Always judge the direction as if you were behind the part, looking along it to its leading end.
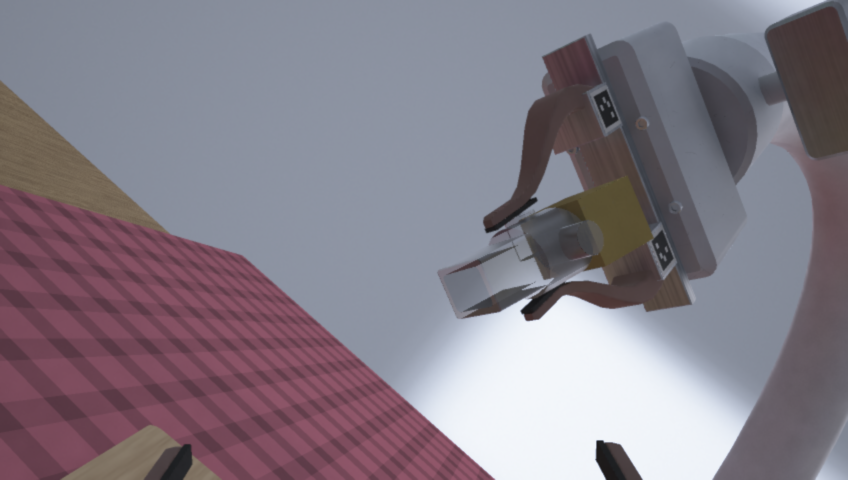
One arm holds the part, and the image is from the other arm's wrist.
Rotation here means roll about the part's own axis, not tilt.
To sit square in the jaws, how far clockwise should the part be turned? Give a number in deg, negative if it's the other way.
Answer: -5
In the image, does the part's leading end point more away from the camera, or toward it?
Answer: toward
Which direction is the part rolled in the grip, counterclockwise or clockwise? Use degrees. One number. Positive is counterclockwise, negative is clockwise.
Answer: -5
